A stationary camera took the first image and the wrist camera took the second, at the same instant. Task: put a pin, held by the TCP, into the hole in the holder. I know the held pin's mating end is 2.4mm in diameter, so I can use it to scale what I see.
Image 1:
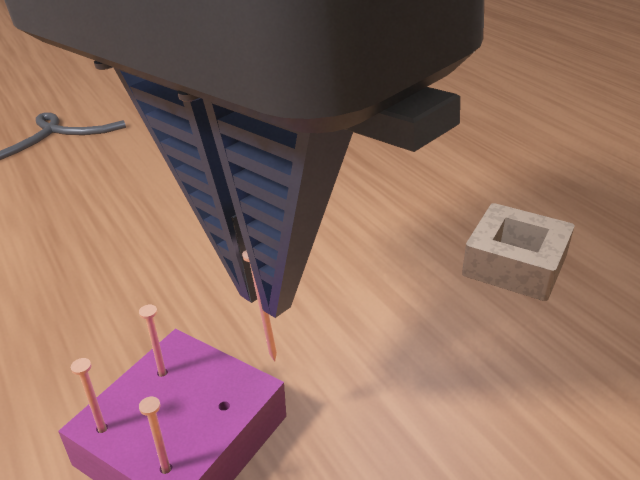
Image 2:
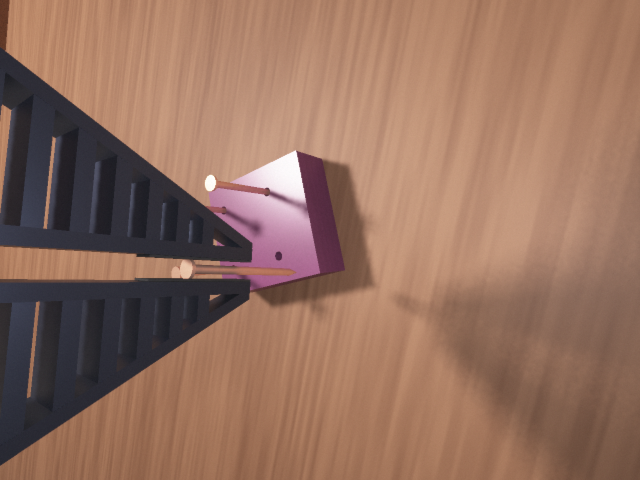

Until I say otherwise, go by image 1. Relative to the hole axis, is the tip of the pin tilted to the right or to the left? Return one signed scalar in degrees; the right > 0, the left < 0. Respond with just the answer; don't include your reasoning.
5
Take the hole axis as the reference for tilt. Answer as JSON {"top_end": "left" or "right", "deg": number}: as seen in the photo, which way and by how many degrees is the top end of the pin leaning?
{"top_end": "left", "deg": 5}
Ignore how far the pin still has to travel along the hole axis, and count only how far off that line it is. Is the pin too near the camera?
No
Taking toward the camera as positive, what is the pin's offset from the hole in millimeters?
-6 mm
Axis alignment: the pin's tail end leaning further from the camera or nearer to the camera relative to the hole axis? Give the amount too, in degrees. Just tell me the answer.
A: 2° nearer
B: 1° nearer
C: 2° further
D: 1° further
C
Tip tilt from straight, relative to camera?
2° toward the camera.
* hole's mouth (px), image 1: (224, 406)
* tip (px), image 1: (274, 361)
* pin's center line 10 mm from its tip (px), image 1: (269, 337)
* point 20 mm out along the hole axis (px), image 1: (217, 360)
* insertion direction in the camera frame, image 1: [0.02, 0.80, 0.60]
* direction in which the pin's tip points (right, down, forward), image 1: [0.12, 0.81, 0.57]
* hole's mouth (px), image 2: (278, 256)
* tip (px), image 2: (296, 272)
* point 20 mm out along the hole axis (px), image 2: (239, 257)
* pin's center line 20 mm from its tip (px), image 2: (251, 270)
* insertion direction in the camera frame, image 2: [0.56, 0.00, 0.83]
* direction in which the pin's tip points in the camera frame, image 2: [0.60, 0.09, 0.80]
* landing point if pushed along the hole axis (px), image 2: (314, 270)
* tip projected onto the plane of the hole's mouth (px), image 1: (276, 384)
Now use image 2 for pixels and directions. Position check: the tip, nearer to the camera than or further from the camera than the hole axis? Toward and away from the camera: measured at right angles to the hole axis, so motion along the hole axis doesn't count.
nearer
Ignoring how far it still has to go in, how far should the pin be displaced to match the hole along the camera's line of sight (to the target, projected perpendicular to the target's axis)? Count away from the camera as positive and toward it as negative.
+17 mm
